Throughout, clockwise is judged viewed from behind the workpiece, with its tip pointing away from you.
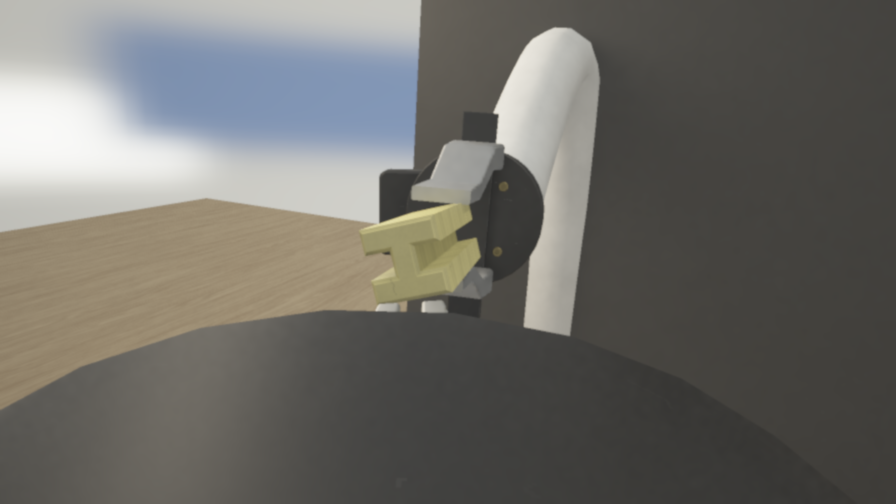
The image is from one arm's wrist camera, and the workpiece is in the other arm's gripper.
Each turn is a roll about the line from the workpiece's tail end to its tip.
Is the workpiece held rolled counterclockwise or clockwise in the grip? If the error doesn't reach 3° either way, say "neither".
Clockwise

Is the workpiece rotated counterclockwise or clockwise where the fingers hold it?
Clockwise
